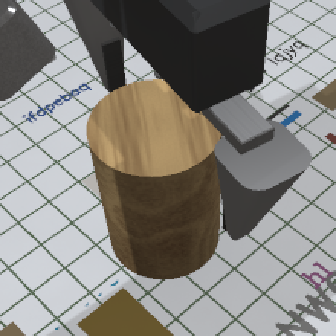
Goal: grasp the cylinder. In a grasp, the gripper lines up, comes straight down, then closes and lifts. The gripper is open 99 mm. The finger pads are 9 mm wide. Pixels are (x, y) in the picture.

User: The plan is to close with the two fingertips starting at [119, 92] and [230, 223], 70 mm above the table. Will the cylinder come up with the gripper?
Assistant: Yes
